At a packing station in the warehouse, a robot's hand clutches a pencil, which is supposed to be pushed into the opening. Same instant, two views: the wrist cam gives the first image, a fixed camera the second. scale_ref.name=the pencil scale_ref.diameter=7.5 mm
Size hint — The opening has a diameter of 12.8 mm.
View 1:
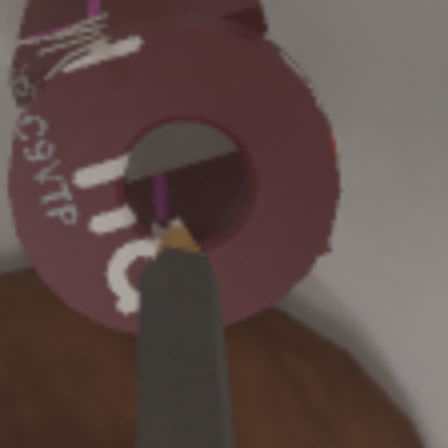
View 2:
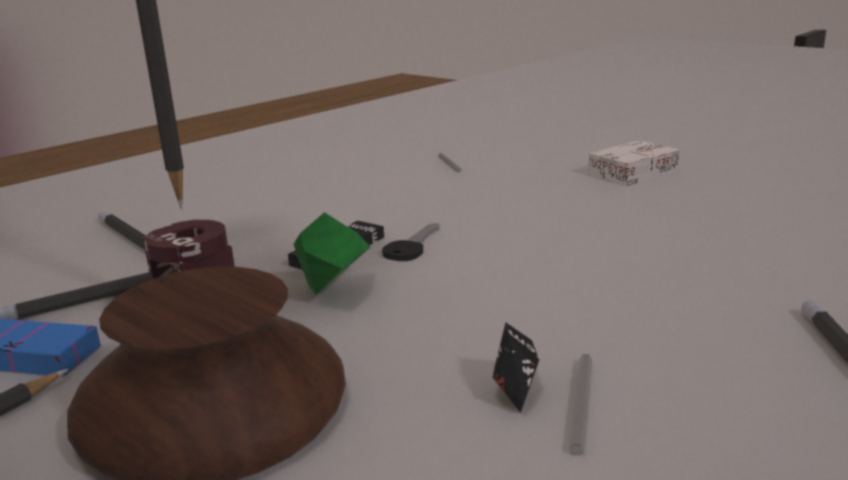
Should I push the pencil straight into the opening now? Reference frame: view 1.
Yes. It's lined up and straight, so push it straight in.
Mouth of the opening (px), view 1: (186, 185)
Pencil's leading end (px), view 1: (176, 222)
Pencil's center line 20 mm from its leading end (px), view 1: (179, 292)
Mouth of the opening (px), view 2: (188, 232)
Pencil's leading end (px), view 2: (181, 209)
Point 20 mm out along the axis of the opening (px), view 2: (180, 187)
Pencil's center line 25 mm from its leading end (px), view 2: (171, 152)
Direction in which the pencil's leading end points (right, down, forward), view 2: [0.04, 0.93, 0.38]
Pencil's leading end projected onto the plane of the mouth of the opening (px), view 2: (185, 232)
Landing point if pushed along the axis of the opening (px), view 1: (175, 190)

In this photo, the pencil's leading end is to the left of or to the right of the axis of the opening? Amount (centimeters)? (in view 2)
Left, 0.10 cm
